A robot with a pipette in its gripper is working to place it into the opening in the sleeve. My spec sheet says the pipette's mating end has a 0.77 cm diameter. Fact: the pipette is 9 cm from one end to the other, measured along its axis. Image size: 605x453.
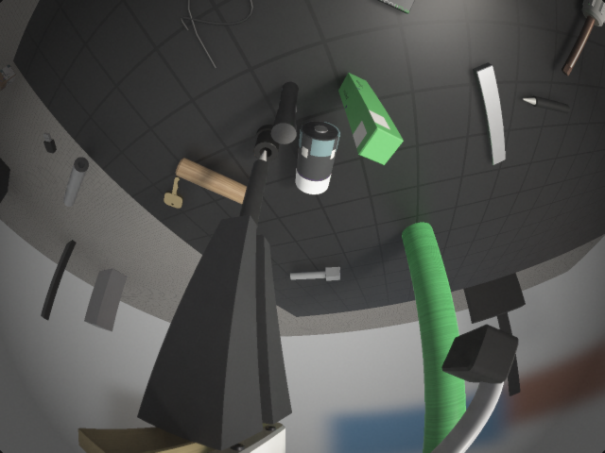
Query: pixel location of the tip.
[264, 151]
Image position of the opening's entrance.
[265, 152]
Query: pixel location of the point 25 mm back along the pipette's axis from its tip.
[259, 170]
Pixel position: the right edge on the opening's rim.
[271, 153]
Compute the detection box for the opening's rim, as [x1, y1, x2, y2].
[259, 147, 271, 157]
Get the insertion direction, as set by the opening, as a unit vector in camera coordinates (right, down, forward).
[0.01, -0.81, 0.59]
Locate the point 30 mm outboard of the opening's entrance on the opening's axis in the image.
[260, 175]
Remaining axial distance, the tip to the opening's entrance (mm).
9.3 mm
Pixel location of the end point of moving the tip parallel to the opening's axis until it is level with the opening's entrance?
[266, 144]
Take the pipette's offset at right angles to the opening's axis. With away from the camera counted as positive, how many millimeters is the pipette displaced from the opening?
-8.0 mm
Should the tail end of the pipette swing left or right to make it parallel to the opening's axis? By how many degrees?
1° right
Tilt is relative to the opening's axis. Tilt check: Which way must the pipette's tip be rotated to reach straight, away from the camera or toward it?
The tip must be rotated 2° toward the camera.
